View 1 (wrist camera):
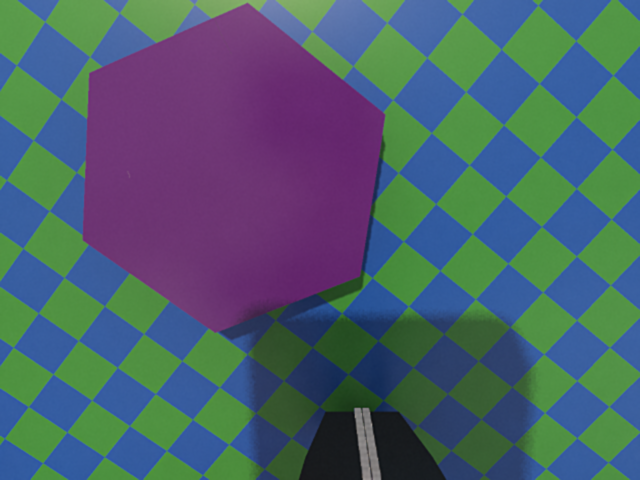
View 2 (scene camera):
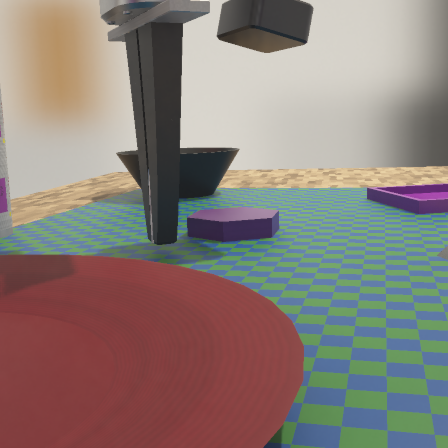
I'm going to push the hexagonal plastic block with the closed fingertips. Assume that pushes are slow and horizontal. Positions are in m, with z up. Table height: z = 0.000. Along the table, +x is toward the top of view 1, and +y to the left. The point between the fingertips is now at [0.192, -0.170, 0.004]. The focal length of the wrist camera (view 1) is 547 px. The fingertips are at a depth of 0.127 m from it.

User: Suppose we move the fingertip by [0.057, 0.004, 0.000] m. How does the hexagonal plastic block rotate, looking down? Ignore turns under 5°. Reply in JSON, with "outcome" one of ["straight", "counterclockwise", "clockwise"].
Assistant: {"outcome": "counterclockwise"}

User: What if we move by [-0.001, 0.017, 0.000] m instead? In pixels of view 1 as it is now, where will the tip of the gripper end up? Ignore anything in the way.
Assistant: [286, 433]

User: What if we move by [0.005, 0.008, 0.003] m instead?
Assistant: [328, 418]

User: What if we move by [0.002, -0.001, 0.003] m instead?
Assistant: [367, 430]

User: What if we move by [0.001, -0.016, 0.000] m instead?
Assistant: [429, 428]

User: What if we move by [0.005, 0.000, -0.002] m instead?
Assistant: [360, 407]
